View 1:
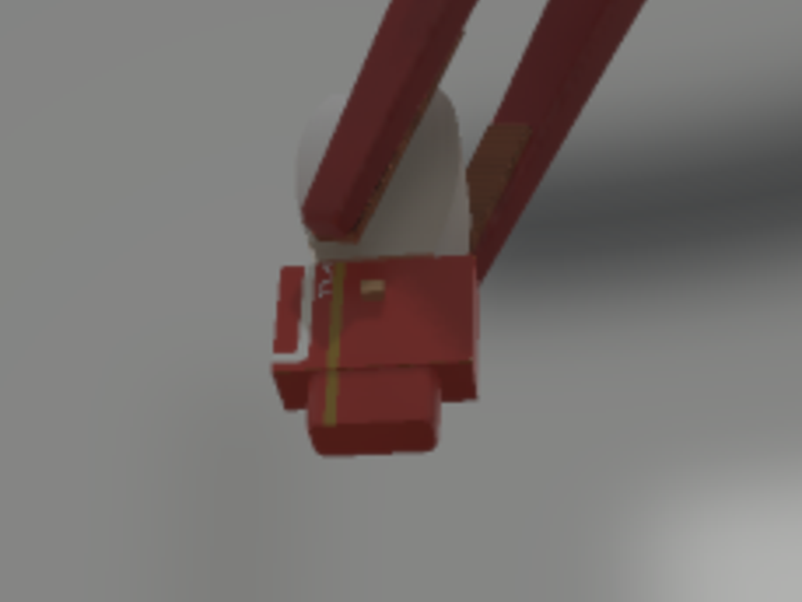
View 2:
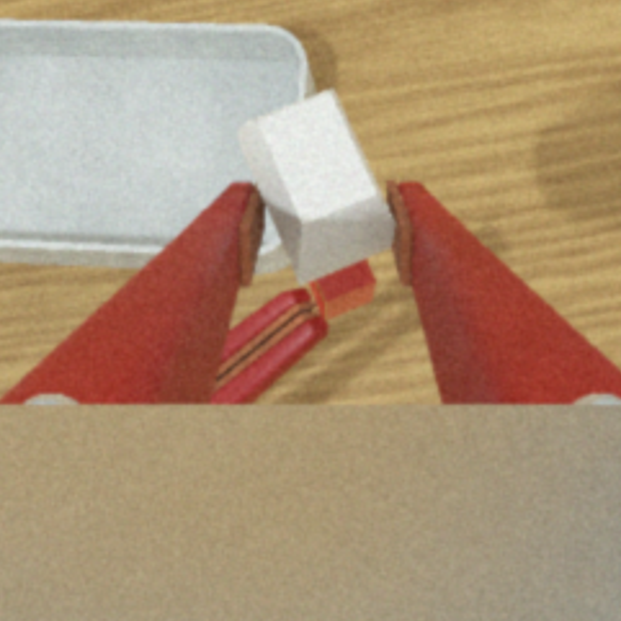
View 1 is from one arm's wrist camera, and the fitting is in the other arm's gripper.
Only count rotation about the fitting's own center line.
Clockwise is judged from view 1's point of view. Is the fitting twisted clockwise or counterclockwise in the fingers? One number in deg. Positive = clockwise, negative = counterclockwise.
+23.0

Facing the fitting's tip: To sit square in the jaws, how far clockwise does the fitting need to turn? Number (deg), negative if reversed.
-23.0

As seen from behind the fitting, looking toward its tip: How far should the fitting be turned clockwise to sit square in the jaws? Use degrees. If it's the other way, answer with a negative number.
+23.0
